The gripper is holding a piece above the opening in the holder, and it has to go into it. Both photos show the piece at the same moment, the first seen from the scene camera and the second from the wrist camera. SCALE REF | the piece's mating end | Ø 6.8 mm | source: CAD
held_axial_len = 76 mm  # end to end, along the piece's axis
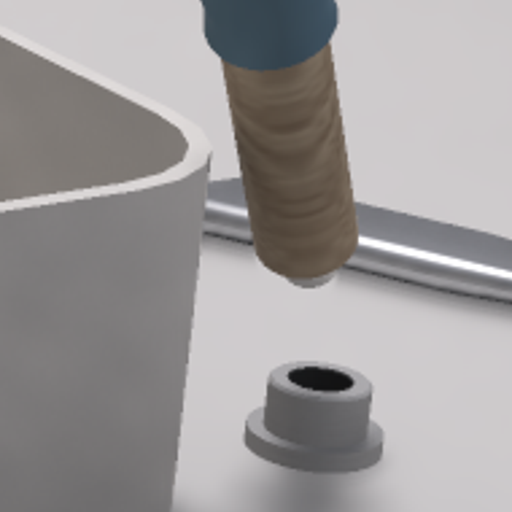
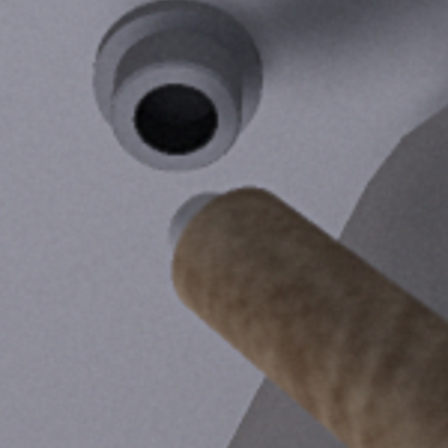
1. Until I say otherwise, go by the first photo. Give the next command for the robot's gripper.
Tilt the piece's rear end 10° to the right and 32° away from the viewer, pivoting on its tip. Move the piece 2.8 mm to the right and 1.4 mm away from the viewer. Then slide it straight in.
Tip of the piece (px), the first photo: (310, 266)
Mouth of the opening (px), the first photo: (321, 379)
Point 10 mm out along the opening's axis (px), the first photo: (330, 300)
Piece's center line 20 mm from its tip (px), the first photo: (292, 155)
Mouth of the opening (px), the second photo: (176, 120)
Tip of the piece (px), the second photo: (200, 225)
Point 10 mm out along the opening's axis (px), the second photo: (172, 180)
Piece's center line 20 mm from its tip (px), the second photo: (334, 333)
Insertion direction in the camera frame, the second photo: [-0.03, -0.58, 0.81]
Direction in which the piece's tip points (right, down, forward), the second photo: [-0.57, -0.42, 0.71]
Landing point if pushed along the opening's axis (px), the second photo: (202, 136)
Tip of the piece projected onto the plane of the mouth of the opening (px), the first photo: (296, 380)
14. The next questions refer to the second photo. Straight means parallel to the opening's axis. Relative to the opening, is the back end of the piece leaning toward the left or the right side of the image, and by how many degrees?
Toward the right side, 33 degrees
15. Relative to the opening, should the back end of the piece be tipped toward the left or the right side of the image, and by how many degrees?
Toward the left side, 33 degrees
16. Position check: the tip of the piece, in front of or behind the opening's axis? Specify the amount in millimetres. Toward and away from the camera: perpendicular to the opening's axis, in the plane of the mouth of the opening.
Behind, 1.7 mm
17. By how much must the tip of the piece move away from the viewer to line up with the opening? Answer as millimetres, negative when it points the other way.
-1.7
